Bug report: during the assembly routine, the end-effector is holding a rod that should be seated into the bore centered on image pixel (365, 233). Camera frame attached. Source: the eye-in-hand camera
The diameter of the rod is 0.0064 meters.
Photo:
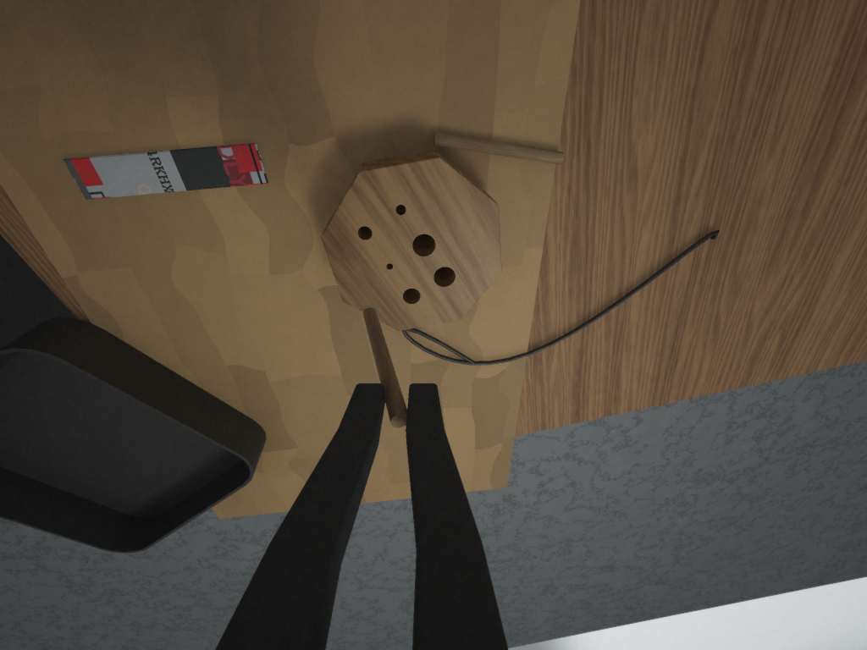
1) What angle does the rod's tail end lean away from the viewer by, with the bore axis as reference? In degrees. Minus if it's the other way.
-3

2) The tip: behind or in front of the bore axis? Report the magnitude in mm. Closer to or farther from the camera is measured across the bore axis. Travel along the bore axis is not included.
behind, 27.5 mm

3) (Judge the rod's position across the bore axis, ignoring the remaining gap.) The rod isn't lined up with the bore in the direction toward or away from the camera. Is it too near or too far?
Too far

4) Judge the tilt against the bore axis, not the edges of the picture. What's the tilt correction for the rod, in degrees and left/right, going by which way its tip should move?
10° right

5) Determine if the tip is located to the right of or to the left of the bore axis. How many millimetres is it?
right, 7.5 mm
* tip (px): (369, 313)
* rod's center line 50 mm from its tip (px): (388, 379)
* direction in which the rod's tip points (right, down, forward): [-0.28, -0.52, 0.81]
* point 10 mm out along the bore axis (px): (363, 239)
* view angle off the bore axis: 19°
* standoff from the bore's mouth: 33.6 mm
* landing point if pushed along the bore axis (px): (372, 282)
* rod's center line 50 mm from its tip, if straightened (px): (362, 382)
